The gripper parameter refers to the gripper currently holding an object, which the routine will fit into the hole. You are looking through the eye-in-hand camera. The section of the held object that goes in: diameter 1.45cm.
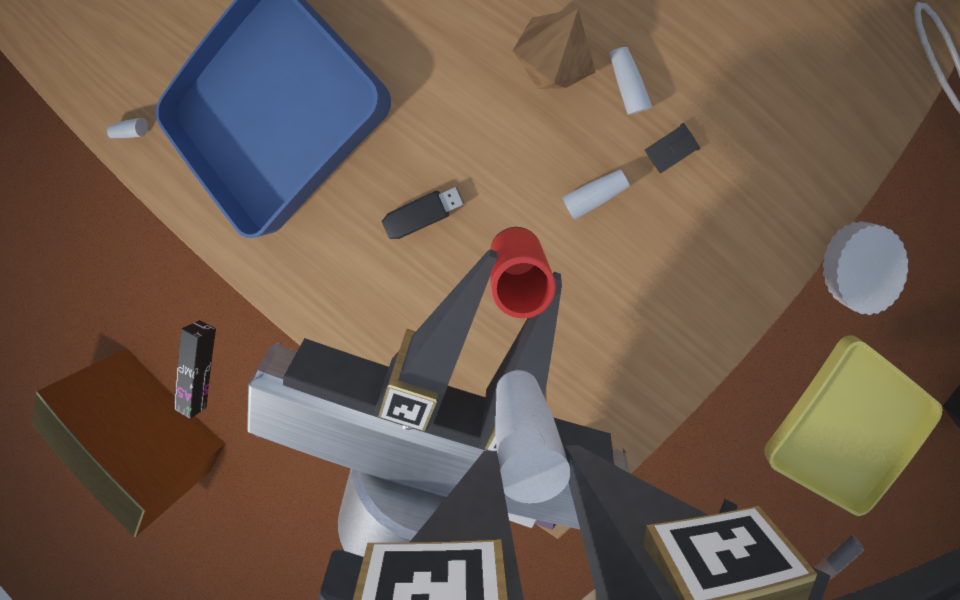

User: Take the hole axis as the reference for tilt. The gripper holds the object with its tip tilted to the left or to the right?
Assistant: The tip is tilted to the left.
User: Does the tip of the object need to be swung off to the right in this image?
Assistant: Yes.
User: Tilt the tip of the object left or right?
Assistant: Right
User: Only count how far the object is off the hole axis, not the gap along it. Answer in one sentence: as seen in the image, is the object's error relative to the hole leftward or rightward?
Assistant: Its error is leftward.
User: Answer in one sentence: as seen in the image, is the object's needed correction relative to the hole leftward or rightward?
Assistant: Its needed correction is rightward.
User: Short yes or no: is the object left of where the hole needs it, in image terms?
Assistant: Yes
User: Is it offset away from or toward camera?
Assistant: Away
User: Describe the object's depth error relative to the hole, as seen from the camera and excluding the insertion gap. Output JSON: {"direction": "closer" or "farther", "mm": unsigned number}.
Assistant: {"direction": "farther", "mm": 22.9}
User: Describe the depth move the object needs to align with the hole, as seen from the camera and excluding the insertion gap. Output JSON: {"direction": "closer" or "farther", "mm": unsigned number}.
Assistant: {"direction": "closer", "mm": 22.9}
